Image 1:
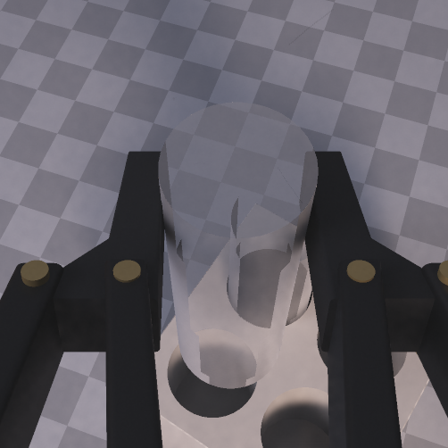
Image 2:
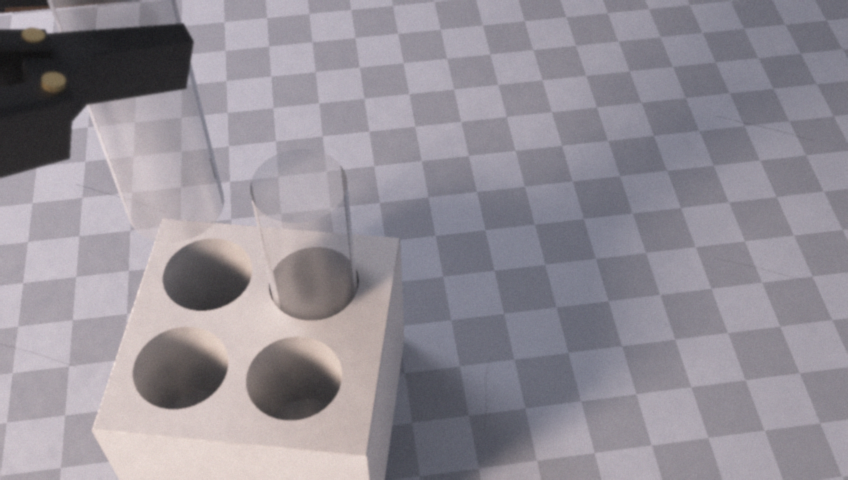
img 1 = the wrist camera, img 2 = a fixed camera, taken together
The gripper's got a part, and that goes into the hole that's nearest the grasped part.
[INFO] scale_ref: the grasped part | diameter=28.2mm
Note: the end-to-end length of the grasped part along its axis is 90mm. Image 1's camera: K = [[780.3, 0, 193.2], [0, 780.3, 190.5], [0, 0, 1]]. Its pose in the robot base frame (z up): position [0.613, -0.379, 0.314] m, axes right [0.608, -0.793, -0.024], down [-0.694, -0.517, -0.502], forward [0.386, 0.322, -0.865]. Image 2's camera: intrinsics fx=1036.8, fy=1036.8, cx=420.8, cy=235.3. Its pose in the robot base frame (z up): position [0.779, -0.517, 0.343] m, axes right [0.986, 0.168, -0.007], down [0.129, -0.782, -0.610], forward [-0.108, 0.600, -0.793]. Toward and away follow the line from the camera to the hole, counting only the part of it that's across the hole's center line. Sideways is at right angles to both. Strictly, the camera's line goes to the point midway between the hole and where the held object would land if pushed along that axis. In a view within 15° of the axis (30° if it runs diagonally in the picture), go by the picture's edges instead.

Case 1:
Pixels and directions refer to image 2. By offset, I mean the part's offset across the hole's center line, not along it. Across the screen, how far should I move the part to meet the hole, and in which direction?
3.1 mm to the right

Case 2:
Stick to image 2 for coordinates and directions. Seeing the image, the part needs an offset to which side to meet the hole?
The right

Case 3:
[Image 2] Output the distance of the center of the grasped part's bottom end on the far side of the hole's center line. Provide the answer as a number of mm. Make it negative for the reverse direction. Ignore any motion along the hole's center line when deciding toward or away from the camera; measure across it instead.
-5.2

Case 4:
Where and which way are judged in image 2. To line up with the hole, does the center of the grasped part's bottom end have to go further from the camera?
Yes

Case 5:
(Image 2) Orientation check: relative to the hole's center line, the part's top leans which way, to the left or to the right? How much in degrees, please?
0.0°
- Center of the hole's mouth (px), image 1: (212, 372)
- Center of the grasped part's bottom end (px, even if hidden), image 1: (229, 339)
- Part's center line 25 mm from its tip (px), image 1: (231, 304)
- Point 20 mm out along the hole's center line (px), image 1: (212, 352)
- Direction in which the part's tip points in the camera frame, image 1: [0.02, 0.50, 0.86]
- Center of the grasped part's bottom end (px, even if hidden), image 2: (176, 206)
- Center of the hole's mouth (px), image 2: (207, 273)
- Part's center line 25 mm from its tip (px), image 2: (159, 149)
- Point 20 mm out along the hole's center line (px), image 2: (196, 236)
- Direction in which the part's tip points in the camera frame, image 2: [0.01, 0.61, 0.79]
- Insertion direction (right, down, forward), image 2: [0.01, 0.61, 0.79]
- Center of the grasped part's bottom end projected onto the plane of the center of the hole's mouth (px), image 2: (202, 288)
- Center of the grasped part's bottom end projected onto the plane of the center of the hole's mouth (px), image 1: (227, 383)

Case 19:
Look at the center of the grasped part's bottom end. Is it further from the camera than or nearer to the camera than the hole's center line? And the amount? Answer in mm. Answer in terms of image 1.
Nearer, 3.6 mm

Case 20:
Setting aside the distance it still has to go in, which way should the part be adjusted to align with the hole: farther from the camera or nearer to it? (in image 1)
Farther
